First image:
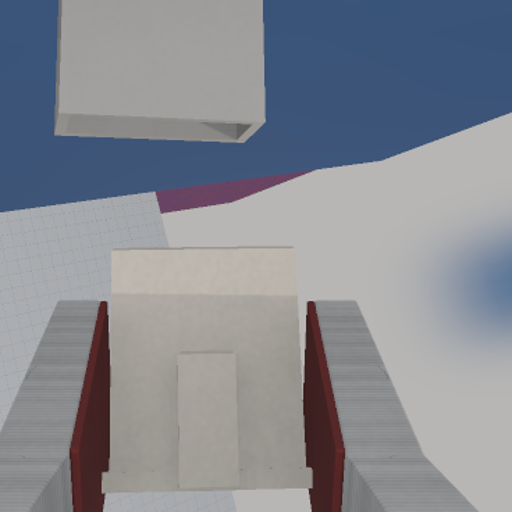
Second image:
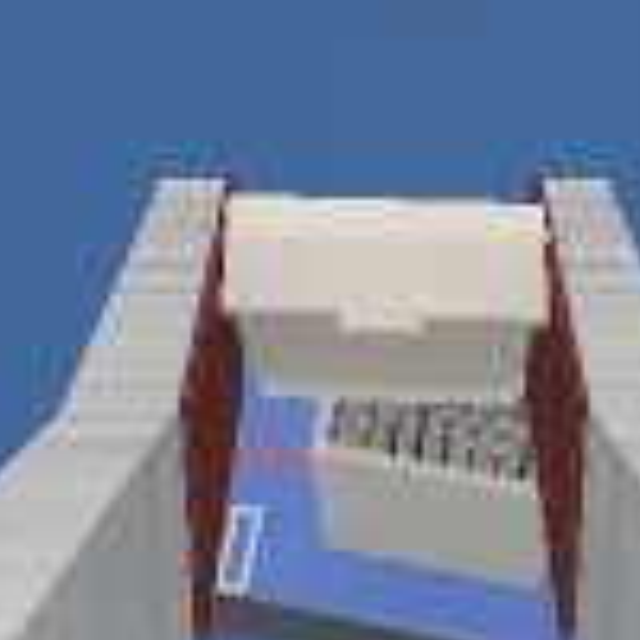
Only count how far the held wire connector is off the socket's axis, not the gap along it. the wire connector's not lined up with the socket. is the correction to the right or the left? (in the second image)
to the right
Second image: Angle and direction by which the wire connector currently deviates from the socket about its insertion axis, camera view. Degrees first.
9° counterclockwise
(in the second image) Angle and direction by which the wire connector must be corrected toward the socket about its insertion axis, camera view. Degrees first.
9° clockwise
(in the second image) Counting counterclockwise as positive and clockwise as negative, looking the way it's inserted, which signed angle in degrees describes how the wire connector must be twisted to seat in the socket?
-9°
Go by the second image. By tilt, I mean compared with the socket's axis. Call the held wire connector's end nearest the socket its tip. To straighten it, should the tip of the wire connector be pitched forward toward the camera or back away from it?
The tip should be pitched forward toward the camera.
